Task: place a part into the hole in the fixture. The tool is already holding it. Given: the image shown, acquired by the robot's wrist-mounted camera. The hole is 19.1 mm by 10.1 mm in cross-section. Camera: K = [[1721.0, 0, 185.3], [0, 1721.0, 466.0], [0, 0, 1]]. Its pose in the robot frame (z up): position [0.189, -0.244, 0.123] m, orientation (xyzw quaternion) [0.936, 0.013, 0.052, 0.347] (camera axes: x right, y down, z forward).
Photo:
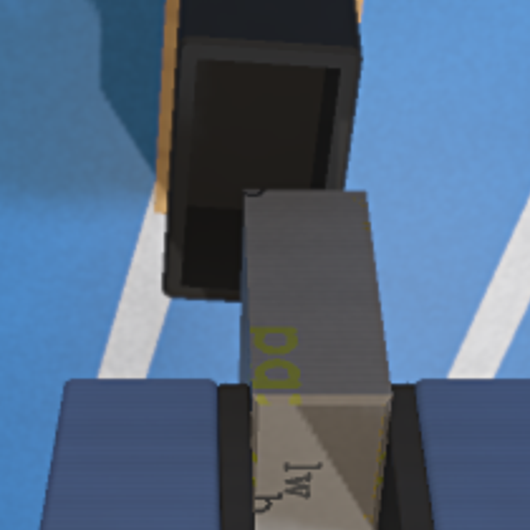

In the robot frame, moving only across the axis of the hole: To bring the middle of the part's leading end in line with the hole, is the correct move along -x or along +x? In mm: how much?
3.6 mm -x
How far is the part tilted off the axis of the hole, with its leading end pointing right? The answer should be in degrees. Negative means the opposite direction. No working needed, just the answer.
-1
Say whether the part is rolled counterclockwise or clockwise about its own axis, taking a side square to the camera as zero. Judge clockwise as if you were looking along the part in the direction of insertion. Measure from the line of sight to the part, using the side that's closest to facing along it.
Clockwise
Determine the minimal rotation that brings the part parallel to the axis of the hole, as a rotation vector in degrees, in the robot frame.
[-4, -2, 0]
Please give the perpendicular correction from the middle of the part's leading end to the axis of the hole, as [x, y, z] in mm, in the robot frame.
[-3.6, 6.1, -0.4]
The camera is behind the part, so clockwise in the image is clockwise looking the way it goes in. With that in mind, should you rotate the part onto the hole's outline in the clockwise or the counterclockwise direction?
Rotate it in the clockwise direction.
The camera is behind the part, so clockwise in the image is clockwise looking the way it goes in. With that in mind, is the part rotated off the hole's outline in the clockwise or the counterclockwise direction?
It's rotated off in the counterclockwise direction.
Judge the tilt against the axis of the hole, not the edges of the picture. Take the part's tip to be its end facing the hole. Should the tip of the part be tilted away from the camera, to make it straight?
Yes
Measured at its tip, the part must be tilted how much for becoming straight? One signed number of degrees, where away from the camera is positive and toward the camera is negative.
+4°
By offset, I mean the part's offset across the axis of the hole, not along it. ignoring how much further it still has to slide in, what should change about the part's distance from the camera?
make it closer
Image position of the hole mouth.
(257, 182)
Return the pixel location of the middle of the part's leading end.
(299, 285)
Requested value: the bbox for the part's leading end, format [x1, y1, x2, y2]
[243, 191, 359, 371]
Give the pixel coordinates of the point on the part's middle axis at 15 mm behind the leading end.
(309, 425)
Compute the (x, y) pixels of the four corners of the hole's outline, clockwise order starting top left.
(196, 58), (341, 68), (311, 294), (180, 286)
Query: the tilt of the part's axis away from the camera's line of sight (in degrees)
39
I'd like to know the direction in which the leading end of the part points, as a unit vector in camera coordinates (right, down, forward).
[0.00, -0.70, 0.71]
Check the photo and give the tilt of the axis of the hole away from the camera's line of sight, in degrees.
31
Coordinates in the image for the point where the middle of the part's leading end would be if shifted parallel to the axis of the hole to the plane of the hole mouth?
(297, 256)
